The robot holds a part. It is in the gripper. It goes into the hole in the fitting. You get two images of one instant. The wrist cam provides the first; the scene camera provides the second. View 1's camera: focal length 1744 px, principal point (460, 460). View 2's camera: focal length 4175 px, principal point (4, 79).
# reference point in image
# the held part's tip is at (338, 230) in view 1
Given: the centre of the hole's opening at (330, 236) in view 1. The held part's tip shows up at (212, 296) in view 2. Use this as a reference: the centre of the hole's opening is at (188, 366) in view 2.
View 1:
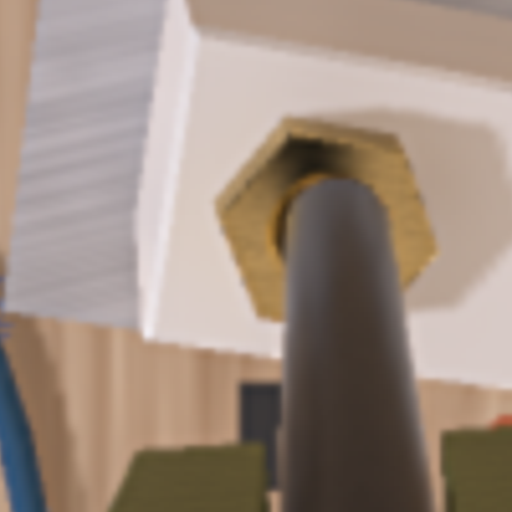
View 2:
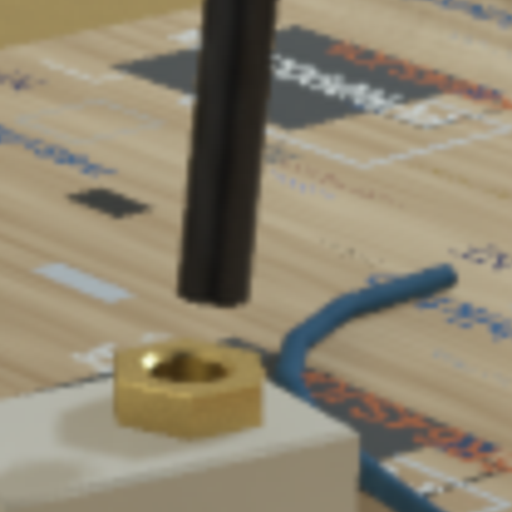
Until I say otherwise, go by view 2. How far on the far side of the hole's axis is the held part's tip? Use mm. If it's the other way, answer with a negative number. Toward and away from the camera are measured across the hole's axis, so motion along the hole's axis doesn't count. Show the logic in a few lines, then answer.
View 2: tip at (212, 296), hole at (188, 366)
View 1: tip at (338, 230), hole at (330, 236)
Let g be the gap along the axis, d the offset away from view 2's camera, and s the offset to the right in view 2
s ≈ 3.6 mm
In view 2 it looks 10.9 mm out along the axis: 0.94 g + 0.35 d = 10.9
In view 1 it looks 1.1 mm across the axis (right is positive): -0.9 d - 0.44 s = 1.1
Solving: g = 12.7 mm, d = -3.0 mm
Answer: -3.0

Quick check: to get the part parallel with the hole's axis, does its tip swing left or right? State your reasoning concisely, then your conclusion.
Tip at (212, 296)
30 mm back along its center line: (230, 110)
If it were straight, that would be at (216, 113)
The difference has a component of 13.6 px right
At about 6.4 px/mm, that's 13.6 / 6.4 = 2.1 mm
Its tail end leans asin(2.1 / 30) = 4° that way, so its tip points left
Answer: Right

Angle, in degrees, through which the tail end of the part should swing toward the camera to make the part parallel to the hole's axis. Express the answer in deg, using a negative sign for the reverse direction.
4

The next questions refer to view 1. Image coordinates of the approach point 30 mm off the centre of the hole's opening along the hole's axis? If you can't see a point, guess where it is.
(364, 322)

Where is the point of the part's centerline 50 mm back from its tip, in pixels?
(350, 404)

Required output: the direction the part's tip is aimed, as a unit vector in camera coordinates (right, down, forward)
[-0.08, -0.42, 0.90]

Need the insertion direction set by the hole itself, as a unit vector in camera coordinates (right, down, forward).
[-0.18, -0.41, 0.89]

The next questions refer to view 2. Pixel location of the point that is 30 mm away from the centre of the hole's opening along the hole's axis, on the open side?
(192, 185)

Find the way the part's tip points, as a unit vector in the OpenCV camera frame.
[-0.08, 0.97, 0.22]

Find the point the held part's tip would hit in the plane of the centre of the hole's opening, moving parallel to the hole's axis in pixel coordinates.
(211, 373)

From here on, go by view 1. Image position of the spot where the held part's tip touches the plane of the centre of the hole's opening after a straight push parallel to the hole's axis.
(325, 198)
